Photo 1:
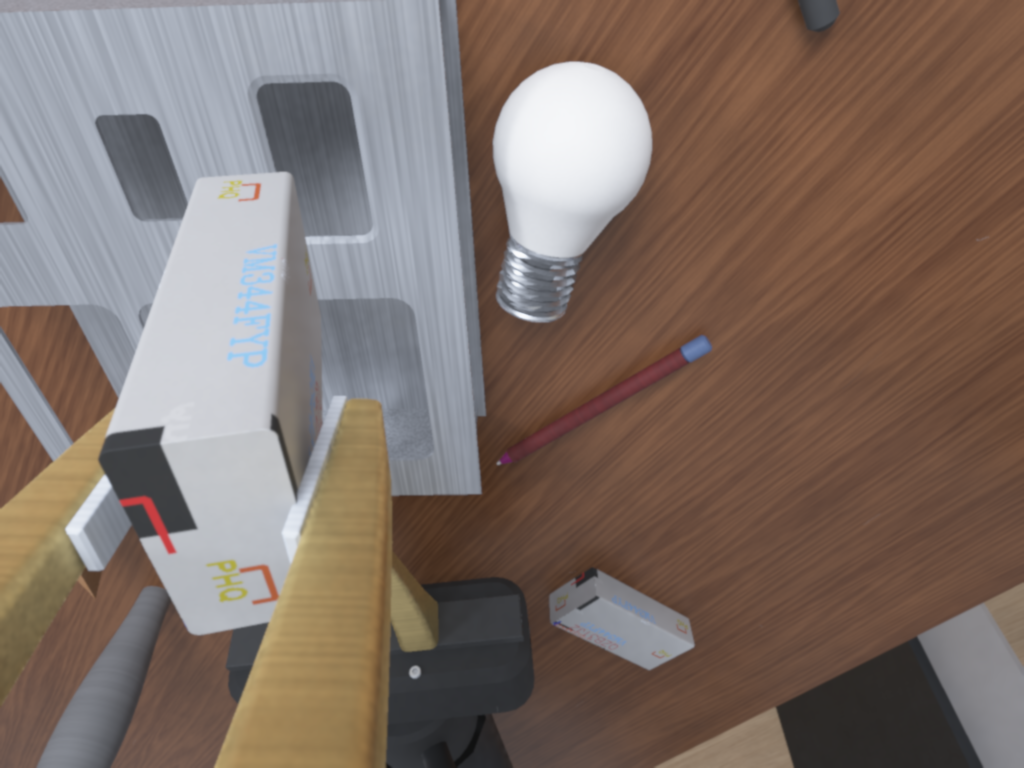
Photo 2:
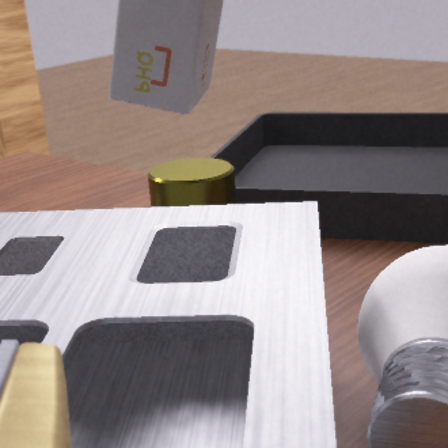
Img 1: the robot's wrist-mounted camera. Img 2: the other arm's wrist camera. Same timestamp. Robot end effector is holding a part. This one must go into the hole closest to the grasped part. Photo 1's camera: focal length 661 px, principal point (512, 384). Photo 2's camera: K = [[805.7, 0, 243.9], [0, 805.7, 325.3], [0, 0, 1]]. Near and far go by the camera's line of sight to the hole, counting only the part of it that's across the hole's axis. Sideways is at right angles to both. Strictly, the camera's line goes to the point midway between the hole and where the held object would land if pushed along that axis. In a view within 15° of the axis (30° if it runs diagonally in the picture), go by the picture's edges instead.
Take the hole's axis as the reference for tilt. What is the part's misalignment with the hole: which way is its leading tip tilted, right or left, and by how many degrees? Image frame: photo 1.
Left, 10 degrees

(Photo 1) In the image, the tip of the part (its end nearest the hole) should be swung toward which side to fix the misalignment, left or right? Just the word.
right

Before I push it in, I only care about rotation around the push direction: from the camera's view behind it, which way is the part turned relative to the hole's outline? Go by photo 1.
Clockwise

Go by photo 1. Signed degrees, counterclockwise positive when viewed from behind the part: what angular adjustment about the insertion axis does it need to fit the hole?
+2

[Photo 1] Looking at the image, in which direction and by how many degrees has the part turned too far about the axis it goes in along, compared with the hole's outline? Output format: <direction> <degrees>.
clockwise 2

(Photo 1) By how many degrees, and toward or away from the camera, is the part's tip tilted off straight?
9 degrees, away from the camera.

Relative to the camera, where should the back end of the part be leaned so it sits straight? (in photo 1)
Away from the camera

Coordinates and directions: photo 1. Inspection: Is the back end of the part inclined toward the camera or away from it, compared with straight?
The back end is inclined 9° toward the camera.

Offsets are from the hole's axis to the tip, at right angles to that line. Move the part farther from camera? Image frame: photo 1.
No
